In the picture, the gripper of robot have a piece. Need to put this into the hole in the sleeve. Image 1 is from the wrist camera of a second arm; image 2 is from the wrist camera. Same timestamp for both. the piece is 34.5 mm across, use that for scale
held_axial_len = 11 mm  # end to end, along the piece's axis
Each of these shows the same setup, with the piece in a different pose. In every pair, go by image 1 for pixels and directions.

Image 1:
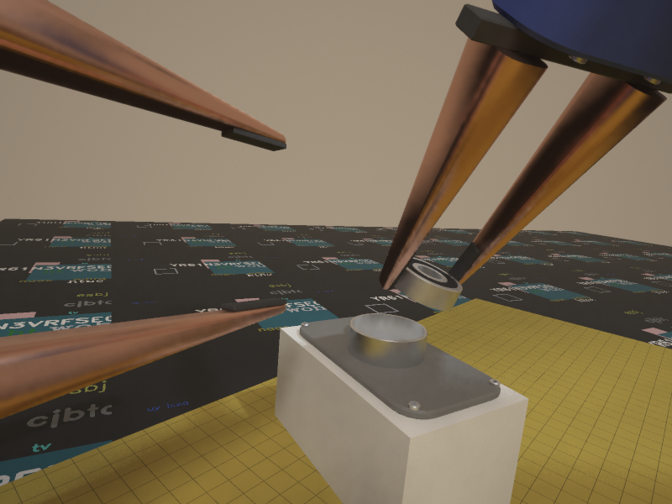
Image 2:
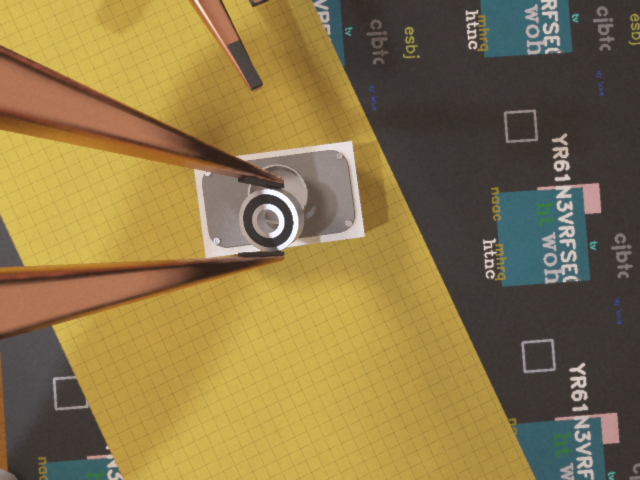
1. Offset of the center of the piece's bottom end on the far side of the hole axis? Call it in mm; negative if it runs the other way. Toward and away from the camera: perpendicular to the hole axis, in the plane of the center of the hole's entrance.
10
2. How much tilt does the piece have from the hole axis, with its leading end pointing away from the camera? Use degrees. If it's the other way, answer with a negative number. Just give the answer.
5

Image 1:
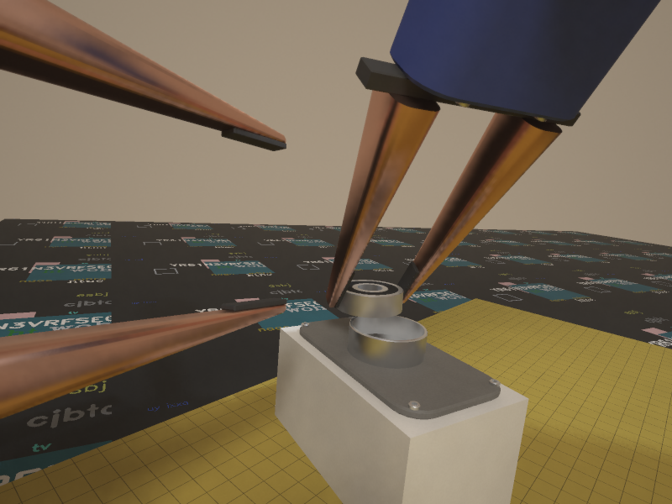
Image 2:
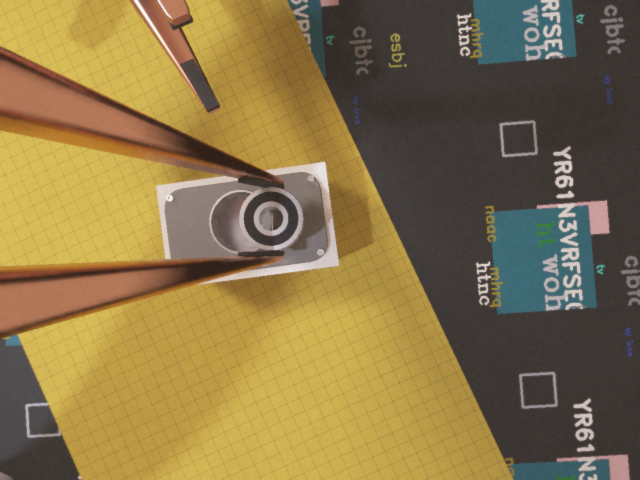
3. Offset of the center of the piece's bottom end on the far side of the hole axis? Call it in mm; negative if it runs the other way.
17
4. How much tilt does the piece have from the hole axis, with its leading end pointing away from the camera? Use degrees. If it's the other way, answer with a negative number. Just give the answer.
0

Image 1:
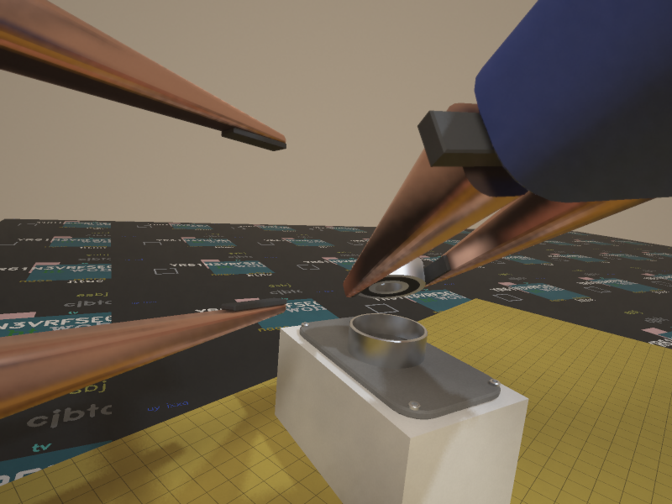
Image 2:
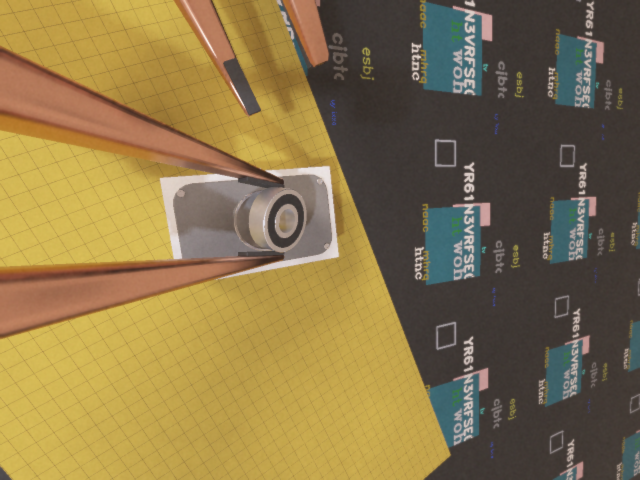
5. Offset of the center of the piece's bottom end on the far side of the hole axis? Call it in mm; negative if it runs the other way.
-1
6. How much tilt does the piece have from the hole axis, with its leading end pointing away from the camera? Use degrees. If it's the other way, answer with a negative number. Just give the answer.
-33

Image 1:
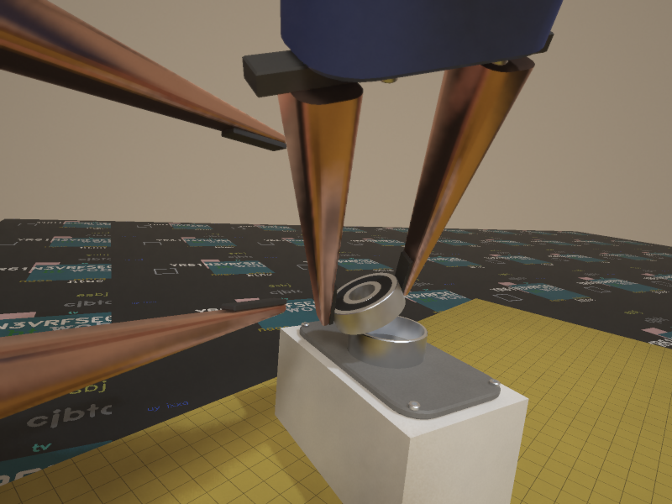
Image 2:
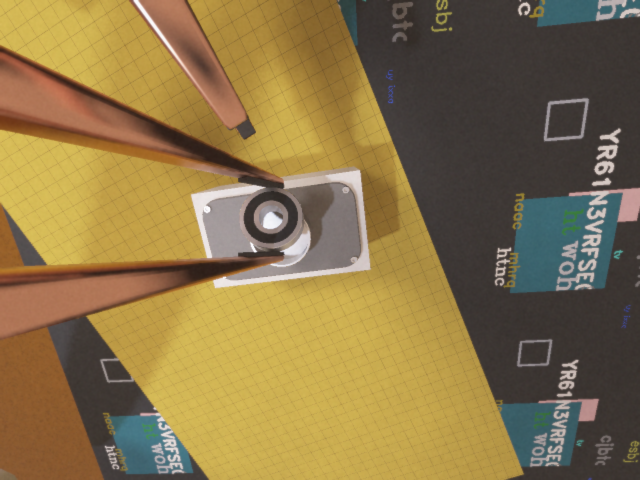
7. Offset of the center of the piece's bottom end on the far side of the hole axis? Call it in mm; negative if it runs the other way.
-7
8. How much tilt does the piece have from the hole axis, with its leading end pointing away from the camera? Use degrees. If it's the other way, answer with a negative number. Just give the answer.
14
